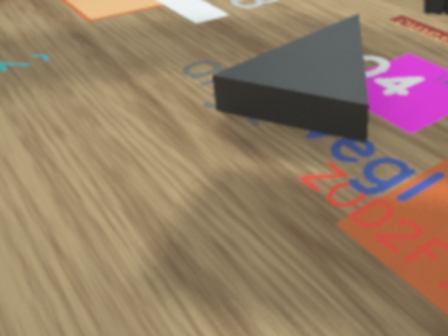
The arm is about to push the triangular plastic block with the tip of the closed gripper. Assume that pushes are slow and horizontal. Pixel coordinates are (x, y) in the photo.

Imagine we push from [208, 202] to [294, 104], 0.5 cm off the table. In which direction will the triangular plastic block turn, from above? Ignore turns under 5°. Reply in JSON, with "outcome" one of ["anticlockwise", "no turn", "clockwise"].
{"outcome": "no turn"}
